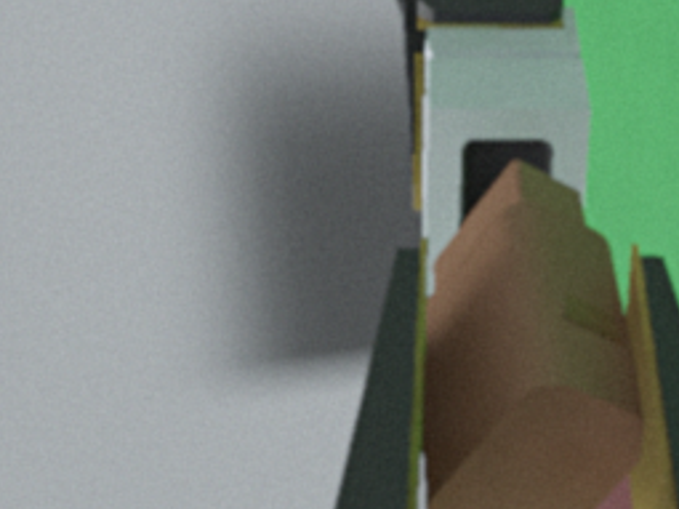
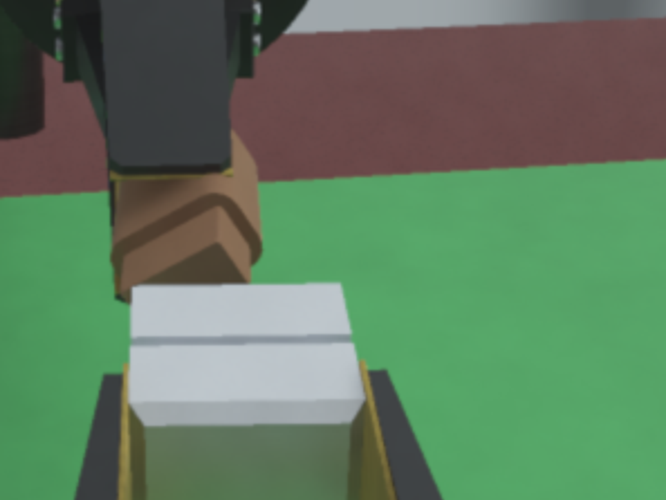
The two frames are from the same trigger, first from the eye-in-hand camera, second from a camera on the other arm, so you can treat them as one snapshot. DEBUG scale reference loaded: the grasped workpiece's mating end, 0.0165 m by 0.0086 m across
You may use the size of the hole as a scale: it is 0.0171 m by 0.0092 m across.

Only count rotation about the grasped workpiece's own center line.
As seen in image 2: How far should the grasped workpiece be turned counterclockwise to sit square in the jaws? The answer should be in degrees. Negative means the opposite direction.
-32
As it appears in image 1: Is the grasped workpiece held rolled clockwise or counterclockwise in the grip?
Clockwise
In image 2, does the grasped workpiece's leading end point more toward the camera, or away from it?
Toward
